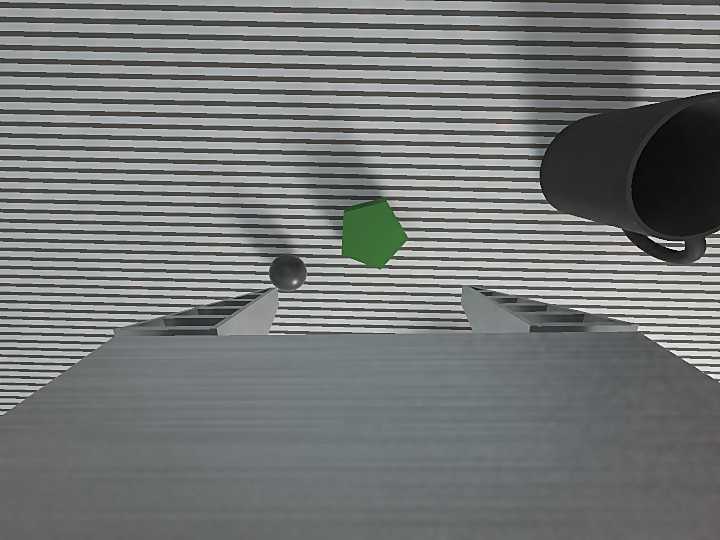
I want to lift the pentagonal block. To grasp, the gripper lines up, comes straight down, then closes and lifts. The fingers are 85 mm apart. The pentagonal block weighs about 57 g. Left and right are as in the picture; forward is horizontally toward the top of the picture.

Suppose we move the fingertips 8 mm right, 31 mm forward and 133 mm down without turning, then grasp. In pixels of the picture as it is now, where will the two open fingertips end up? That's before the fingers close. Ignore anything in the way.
[325, 196] and [428, 195]

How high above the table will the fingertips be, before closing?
19 mm

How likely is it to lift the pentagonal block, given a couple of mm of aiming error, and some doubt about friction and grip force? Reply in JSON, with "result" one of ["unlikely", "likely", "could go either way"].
{"result": "unlikely"}

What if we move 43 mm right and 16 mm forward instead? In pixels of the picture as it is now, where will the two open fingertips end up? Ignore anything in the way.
[371, 263] and [563, 260]

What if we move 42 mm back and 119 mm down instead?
[317, 285] and [416, 283]

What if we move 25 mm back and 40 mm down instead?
[298, 307] and [438, 305]

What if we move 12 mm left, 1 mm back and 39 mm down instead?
[275, 270] and [421, 268]

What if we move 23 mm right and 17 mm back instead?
[328, 328] and [506, 327]

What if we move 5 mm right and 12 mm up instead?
[282, 308] and [481, 306]

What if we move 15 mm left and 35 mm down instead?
[268, 271] and [417, 269]

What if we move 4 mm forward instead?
[277, 288] and [462, 286]
